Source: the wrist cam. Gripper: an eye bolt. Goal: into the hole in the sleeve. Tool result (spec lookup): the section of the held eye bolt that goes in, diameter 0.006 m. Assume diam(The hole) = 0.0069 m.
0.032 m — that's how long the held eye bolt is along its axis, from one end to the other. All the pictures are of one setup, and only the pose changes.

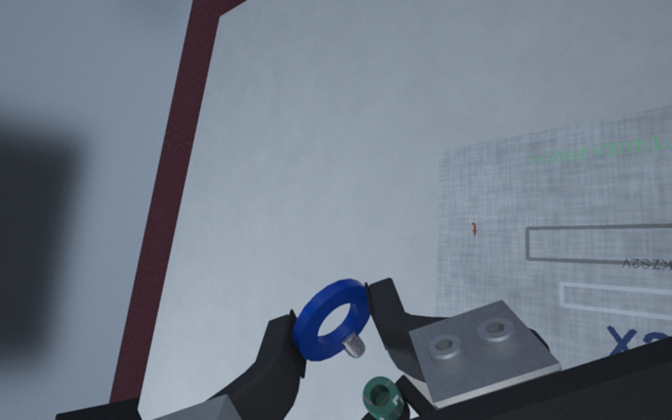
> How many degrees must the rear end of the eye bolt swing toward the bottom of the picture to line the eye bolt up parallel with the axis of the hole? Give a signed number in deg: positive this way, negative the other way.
0
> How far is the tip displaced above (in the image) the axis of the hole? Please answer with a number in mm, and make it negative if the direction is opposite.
7
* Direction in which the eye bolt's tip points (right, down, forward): [0.32, 0.65, 0.68]

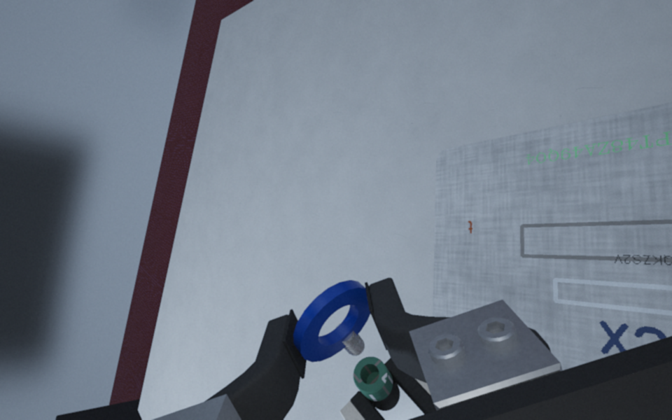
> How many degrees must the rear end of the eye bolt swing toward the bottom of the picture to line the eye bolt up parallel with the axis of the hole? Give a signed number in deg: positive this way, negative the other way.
-3
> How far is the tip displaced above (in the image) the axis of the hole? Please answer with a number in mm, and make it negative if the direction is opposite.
0
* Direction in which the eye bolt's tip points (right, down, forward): [0.31, 0.62, 0.72]
